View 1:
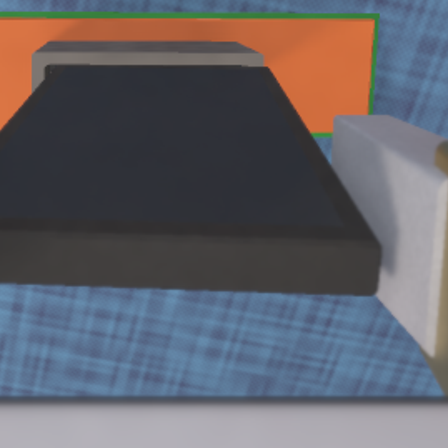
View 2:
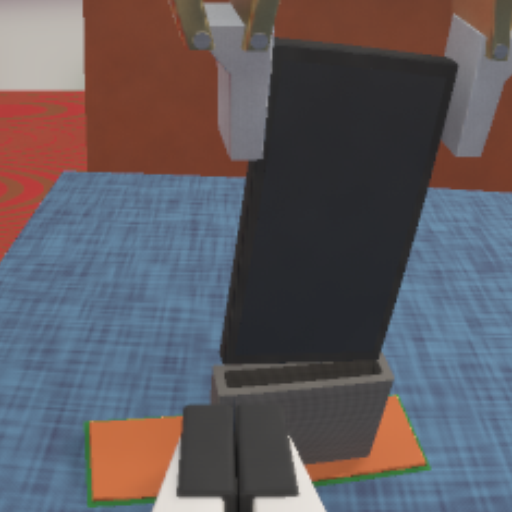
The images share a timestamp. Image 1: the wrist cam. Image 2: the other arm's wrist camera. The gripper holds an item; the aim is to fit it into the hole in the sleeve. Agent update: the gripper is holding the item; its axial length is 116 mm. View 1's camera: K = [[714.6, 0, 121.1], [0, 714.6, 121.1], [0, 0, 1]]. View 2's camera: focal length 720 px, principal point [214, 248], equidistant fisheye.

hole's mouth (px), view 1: [147, 79]
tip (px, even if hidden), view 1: [161, 78]
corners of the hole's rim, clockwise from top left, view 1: [43, 64], [251, 65], [250, 95], [44, 94]
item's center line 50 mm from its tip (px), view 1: [156, 125]
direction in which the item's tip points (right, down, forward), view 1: [0.08, -0.27, 0.96]
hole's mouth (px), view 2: [304, 373]
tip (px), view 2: [300, 357]
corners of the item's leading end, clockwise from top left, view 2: [220, 353], [371, 349], [377, 360], [223, 364]
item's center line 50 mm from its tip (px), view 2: [327, 240]
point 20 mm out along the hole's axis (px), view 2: [312, 334]
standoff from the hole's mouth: 0.0107 m
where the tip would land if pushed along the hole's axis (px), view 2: [297, 377]
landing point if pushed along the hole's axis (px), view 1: [159, 73]
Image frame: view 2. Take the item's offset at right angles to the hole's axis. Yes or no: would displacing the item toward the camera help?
No
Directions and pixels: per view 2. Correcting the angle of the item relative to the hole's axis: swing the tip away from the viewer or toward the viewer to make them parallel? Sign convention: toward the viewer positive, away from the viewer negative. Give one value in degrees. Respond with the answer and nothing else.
-6
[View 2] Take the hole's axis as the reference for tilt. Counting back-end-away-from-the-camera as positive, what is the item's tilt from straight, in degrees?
6 degrees
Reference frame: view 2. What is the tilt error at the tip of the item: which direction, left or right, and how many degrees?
Left, 2°
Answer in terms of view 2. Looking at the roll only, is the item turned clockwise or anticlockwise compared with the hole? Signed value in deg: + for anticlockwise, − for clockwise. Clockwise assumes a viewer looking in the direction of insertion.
0
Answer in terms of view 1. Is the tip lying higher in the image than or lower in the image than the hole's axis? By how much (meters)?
higher, 0.0018 m
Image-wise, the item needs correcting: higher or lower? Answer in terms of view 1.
Lower
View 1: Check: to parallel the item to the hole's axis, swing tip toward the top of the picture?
no
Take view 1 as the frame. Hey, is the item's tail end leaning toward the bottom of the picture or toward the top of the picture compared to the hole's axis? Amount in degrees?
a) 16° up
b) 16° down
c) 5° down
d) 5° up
c
